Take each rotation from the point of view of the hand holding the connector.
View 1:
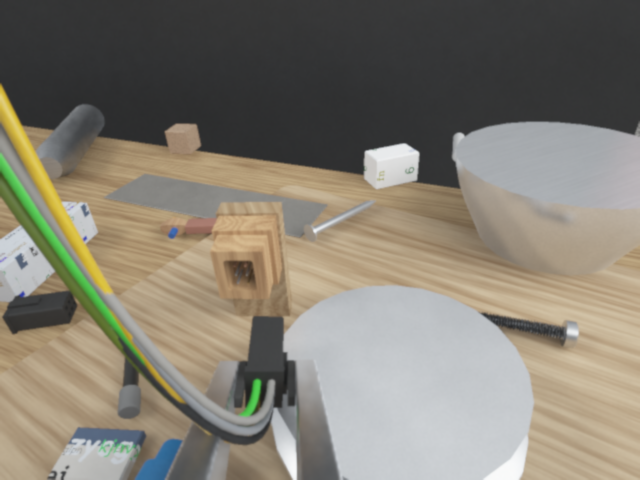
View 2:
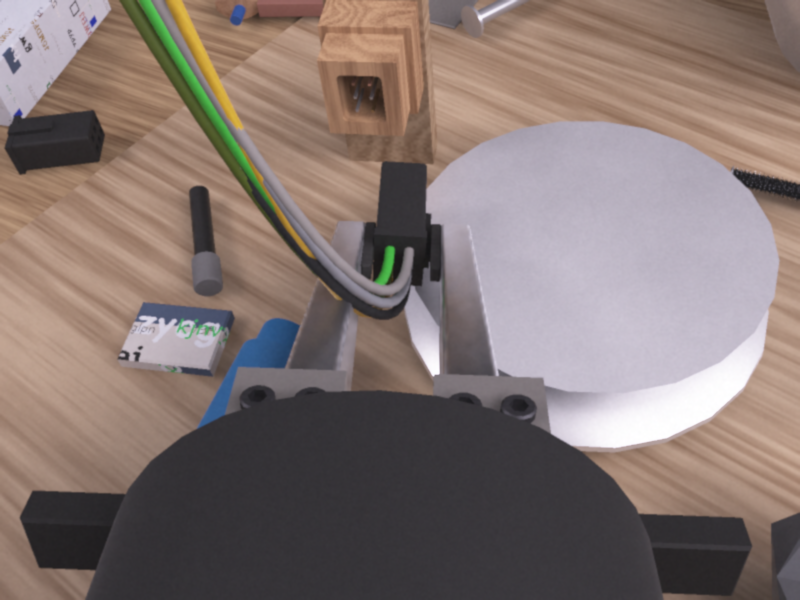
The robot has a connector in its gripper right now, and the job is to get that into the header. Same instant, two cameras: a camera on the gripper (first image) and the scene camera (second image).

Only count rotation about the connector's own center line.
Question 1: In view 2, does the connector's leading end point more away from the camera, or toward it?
away
